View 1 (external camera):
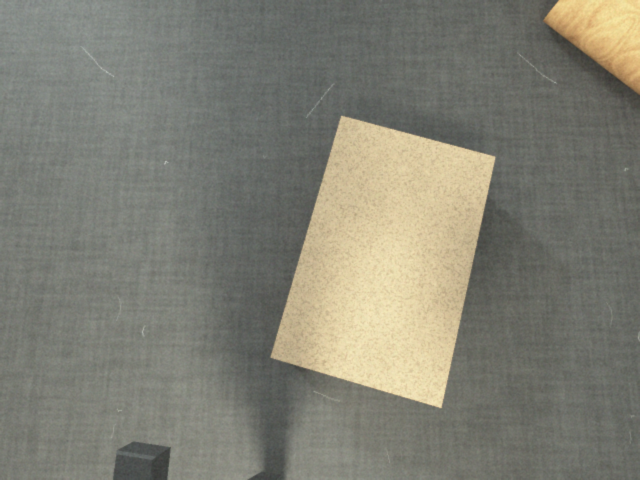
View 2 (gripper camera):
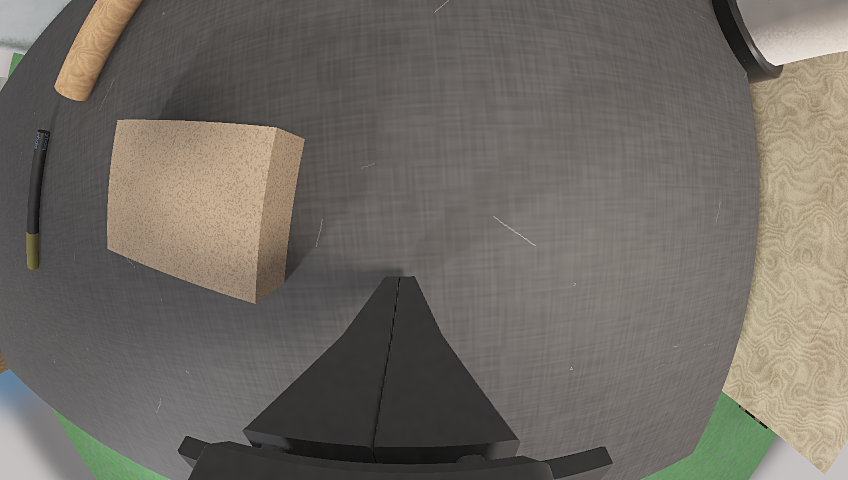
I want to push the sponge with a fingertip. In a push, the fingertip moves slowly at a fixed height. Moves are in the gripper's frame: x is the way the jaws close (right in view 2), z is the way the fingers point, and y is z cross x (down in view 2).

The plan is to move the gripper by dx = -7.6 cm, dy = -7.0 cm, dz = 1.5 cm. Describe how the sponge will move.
It slides, and turns counterclockwise by about 25° (seen from above).

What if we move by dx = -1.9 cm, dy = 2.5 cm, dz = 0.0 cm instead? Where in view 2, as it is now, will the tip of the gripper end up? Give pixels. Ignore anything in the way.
[364, 329]
